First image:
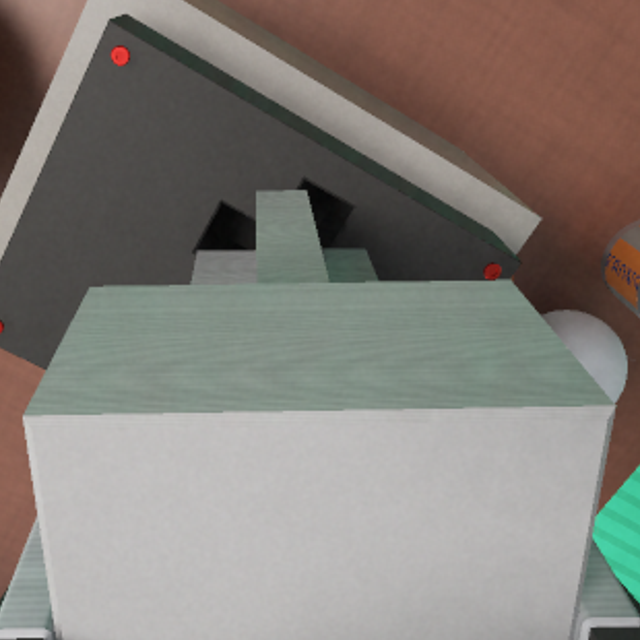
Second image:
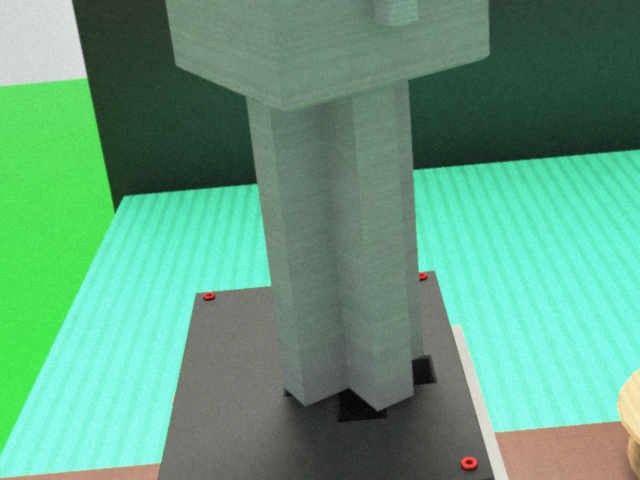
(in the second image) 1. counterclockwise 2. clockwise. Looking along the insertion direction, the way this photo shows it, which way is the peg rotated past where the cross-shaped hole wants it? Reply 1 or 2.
1

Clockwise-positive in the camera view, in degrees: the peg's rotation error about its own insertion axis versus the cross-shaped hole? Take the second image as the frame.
-30°

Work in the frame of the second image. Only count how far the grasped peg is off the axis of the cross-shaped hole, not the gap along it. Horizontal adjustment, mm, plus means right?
1 mm

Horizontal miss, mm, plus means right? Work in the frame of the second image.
-1 mm
